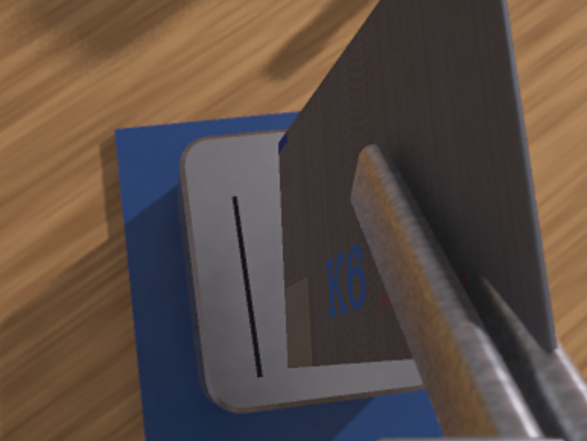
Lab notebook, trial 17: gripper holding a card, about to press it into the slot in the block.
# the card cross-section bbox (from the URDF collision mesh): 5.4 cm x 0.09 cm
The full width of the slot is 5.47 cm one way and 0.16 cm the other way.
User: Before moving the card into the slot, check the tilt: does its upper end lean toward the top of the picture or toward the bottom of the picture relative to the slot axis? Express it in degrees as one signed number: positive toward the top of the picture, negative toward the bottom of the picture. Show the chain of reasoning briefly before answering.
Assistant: Bottom at x=284, y=250
50 mm back along its center line: x=371, y=186
If it were straight, that would be at x=345, y=188
The difference has a component of 3.3 px toward the top of the picture
At about 6.1 px/mm, that's 3.3 / 6.1 = 0.5 mm
Its upper end leans asin(0.5 / 50) = 1° that way, so its bottom points toward the bottom of the picture
So: 1
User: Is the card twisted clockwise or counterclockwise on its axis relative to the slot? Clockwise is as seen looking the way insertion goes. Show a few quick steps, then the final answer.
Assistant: Across its bottom, its midline runs from x=279, y=148 to x=289, y=361
Matched to the slot, that would run from x=268, y=148 to x=301, y=361
So it's rolled about 7° clockwise
So: Clockwise
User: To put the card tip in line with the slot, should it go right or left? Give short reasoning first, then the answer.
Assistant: Bottom at x=284, y=250, slot at x=246, y=283
Gap along the axis ≈ 40.7 mm
Pushed straight in, it lands at x=258, y=277
Its miss has a component of 11.6 px right
Scale that way ≈ 3.33 px/mm
Offset = 11.6 / 3.33 = 3.5 mm
So: Left
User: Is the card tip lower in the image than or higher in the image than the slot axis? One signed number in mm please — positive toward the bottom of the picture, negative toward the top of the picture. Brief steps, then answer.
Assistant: Bottom at x=284, y=250, slot at x=246, y=283
Gap along the axis ≈ 40.7 mm
Pushed straight in, it lands at x=258, y=277
Its miss has a component of 6.9 px toward the top of the picture
Scale that way ≈ 3.32 px/mm
Offset = 6.9 / 3.32 = 2.1 mm
So: -2.1
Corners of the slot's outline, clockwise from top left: x=232, y=198, x=237, y=198, x=262, y=374, x=257, y=375
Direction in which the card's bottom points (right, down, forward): [-0.12, 0.24, 0.96]
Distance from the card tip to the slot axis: 4.1 mm
